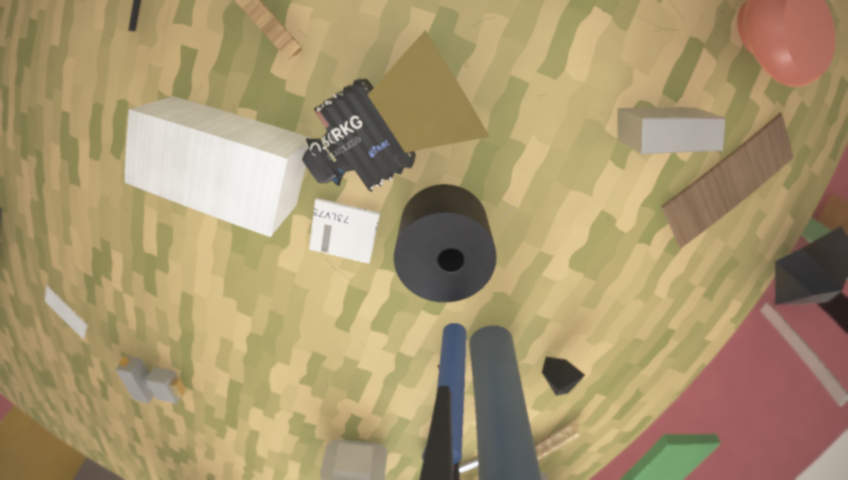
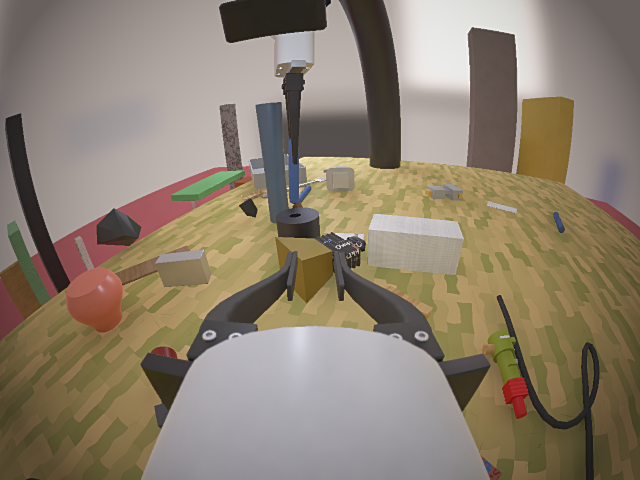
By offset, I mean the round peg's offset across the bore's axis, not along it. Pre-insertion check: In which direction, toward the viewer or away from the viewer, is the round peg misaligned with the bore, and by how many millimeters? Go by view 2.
Away from the viewer, 35 mm

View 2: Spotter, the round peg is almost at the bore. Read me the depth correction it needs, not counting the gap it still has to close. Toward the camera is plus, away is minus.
+35 mm

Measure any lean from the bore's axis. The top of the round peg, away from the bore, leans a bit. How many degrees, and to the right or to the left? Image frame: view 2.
4° to the right

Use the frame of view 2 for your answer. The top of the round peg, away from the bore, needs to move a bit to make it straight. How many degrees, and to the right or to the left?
4° to the left

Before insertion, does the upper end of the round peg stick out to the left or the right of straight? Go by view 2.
right
